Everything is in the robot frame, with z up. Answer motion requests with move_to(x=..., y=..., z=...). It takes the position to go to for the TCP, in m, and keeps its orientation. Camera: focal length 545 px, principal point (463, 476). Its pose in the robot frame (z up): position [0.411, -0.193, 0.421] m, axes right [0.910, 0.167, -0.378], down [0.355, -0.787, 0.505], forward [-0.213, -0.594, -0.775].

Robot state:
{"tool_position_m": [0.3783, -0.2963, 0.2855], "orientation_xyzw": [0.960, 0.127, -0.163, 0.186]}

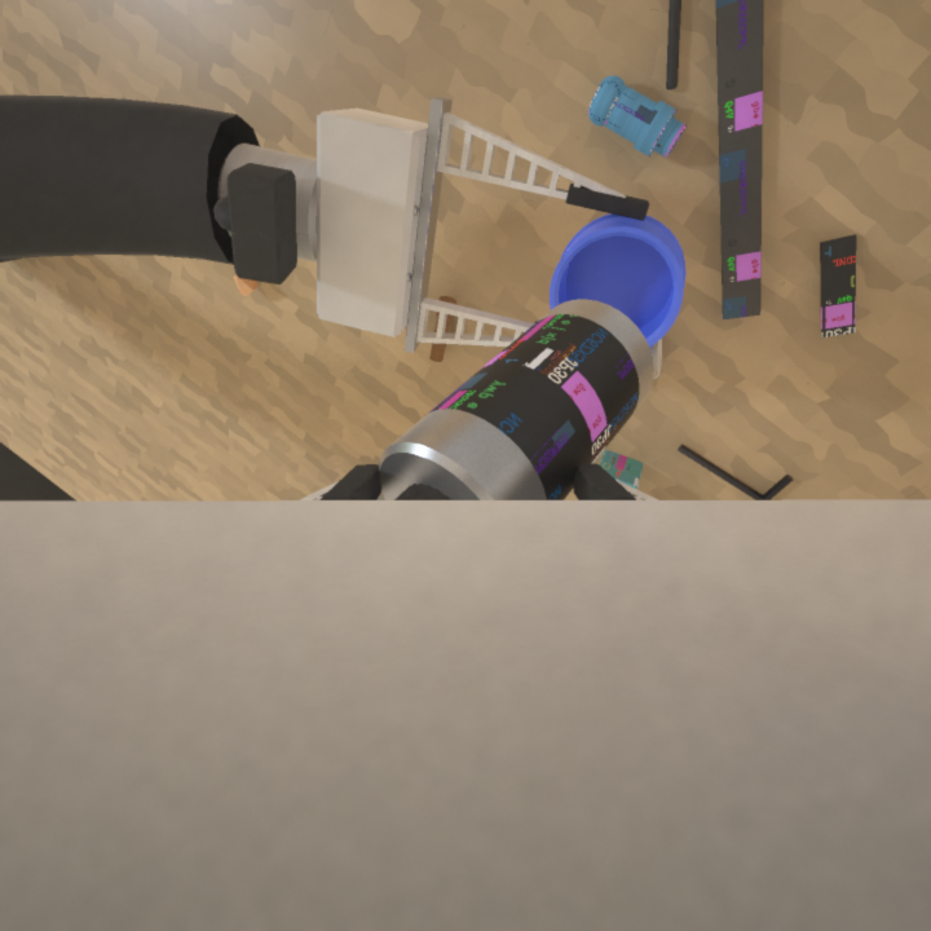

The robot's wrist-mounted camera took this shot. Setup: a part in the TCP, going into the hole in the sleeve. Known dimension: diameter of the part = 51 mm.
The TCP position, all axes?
[0.3783, -0.2963, 0.2855]
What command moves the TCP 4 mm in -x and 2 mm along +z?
move_to(x=0.3743, y=-0.2963, z=0.2875)
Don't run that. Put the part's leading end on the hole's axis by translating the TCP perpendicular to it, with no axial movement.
move_to(x=0.3787, y=-0.2936, z=0.2855)
